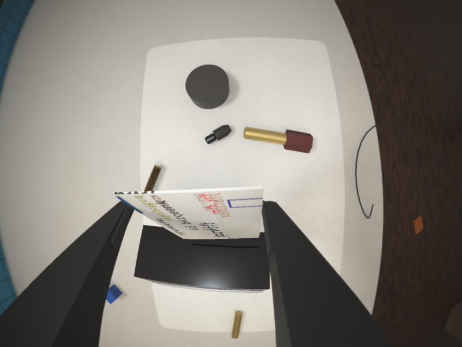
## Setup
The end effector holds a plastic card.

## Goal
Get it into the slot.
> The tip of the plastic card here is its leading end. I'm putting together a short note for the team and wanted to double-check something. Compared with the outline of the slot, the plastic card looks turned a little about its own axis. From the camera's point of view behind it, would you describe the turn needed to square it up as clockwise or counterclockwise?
Clockwise
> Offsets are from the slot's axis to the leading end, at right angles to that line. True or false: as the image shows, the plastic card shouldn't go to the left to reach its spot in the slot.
True
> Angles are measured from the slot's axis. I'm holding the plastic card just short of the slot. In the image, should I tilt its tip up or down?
Down
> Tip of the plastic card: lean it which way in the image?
Left
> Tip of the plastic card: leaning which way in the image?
Right
